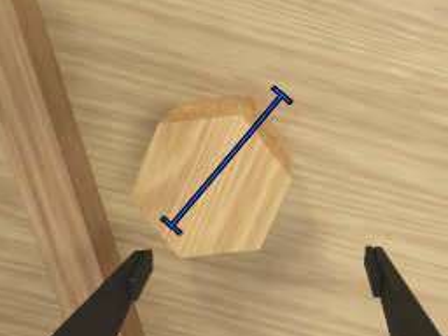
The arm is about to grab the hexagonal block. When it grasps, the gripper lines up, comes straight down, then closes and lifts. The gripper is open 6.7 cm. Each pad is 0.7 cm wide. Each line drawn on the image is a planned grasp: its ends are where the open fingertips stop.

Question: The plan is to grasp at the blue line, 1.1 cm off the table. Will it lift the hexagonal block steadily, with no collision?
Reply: Yes.
